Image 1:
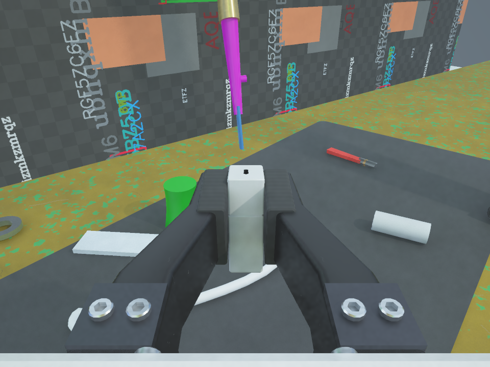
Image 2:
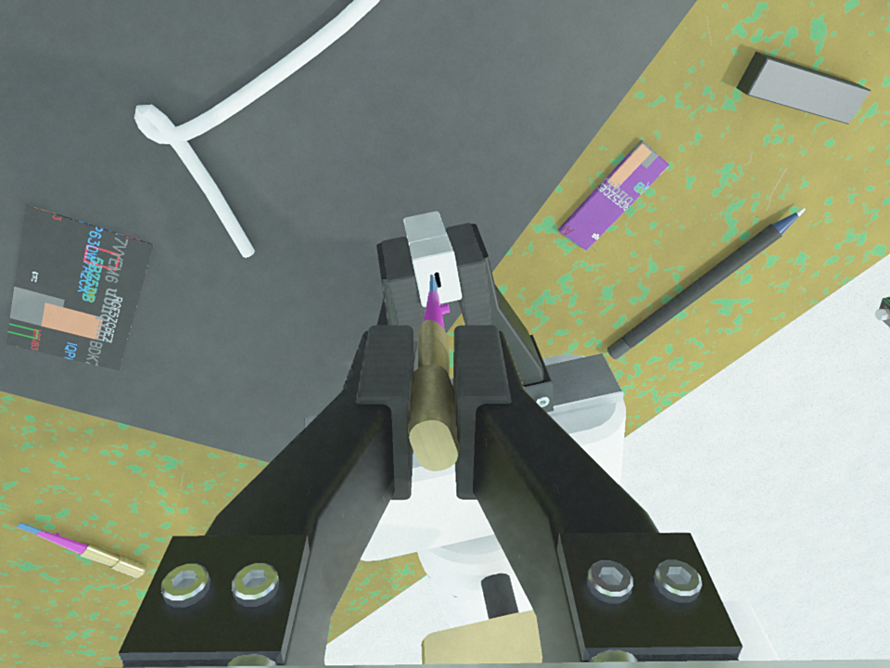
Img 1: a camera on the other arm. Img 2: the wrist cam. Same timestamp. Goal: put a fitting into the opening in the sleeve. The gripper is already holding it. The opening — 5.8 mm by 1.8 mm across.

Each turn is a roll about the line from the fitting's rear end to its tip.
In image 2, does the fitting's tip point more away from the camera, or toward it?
away

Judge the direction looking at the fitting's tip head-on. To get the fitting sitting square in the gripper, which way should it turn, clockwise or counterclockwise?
counterclockwise
